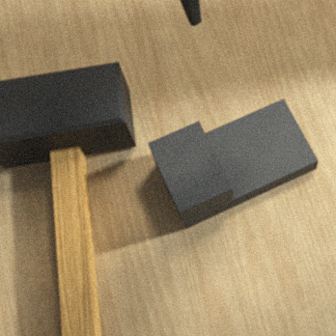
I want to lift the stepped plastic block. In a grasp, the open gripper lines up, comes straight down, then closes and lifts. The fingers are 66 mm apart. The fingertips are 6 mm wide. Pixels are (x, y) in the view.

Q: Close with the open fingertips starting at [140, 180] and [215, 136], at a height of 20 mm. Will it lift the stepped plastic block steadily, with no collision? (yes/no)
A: yes
